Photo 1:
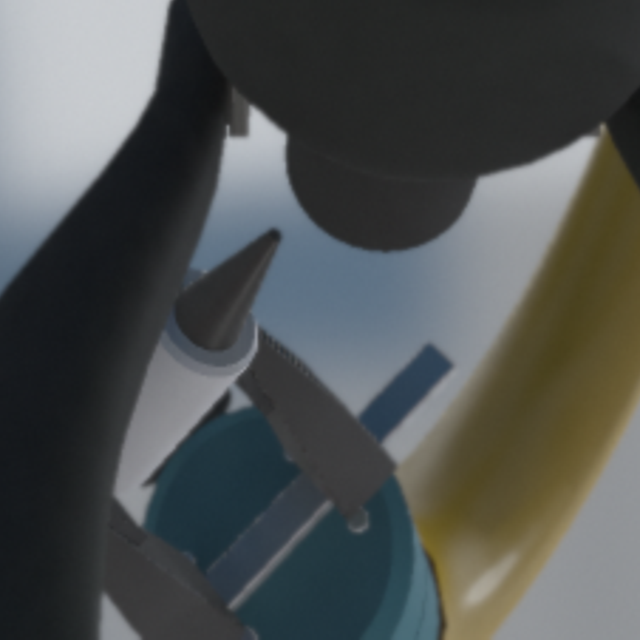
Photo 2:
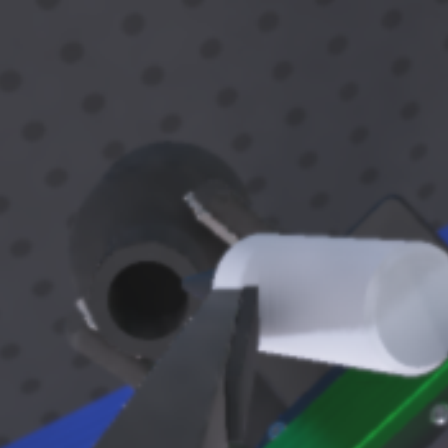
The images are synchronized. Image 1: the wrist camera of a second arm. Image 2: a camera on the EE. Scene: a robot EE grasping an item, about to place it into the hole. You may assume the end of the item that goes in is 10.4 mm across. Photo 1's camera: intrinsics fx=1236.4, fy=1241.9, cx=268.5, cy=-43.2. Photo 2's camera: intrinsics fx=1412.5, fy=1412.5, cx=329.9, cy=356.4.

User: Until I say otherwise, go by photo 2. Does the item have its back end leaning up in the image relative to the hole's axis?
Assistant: yes
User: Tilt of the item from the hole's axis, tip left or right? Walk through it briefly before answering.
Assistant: Tip at (187, 283)
50 mm back along its center line: (386, 305)
If it were straight, that would be at (172, 361)
The difference has a component of 216.7 px right
At about 7.92 px/mm, that's 216.7 / 7.92 = 27.4 mm
Its back end leans asin(27.4 / 50) = 33° that way, so its tip points left
Final answer: left
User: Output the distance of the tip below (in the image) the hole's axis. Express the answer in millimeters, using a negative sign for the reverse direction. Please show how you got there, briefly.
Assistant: Tip at (187, 283), hole at (148, 300)
Gap along the axis ≈ 26.9 mm
Pushed straight in, it lands at (192, 254)
Its miss has a component of 45.8 px up in the image
Scale that way ≈ 5.58 px/mm
Offset = 45.8 / 5.58 = 8.2 mm
Final answer: -8.2
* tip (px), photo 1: (275, 234)
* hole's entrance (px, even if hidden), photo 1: (380, 159)
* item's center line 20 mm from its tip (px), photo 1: (207, 316)
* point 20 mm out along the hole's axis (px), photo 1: (368, 219)
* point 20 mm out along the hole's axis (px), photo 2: (140, 325)
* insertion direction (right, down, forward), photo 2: [-0.06, -0.24, 0.97]
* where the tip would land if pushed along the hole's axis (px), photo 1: (276, 156)
